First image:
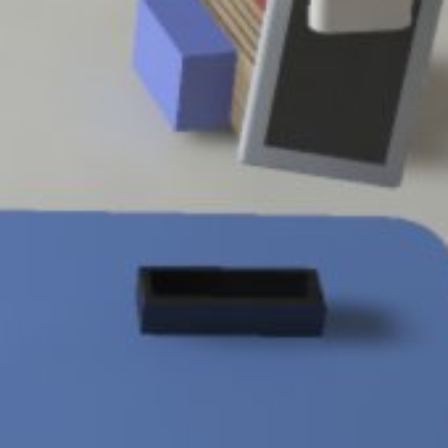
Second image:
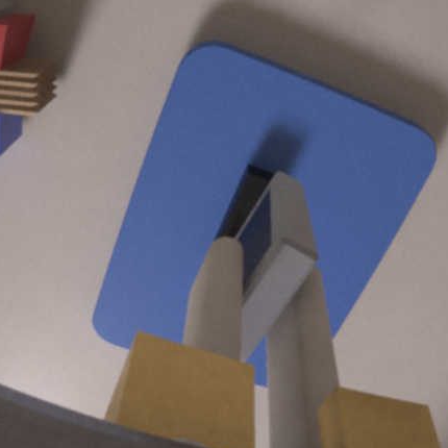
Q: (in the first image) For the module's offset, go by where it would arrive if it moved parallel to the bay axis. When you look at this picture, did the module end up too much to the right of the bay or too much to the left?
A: right
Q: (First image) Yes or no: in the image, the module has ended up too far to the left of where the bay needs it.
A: No
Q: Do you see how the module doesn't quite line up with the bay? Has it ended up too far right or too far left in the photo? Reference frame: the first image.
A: It's ended up too far right.
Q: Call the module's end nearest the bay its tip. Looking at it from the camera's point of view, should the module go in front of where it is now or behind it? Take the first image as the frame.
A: front
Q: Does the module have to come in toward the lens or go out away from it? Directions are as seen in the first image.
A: in
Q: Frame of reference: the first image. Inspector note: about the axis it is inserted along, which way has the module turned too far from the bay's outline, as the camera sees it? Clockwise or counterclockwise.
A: clockwise
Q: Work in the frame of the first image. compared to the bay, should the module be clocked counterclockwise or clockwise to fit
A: counterclockwise
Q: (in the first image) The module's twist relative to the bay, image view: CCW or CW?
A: CW
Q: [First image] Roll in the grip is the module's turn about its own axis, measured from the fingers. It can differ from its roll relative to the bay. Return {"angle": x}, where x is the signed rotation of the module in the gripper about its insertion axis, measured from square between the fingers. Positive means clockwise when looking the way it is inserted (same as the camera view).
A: {"angle": 8.4}
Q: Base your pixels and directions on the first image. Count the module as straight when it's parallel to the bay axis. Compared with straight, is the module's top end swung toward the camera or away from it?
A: The top end is swung away from the camera.
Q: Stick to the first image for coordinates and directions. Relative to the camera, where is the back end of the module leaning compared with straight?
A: Away from the camera
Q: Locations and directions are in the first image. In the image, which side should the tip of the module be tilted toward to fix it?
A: Right
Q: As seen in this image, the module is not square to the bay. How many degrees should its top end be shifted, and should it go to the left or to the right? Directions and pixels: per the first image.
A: 3.7 degrees, to the left
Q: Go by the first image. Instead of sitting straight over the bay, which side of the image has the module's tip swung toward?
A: Left
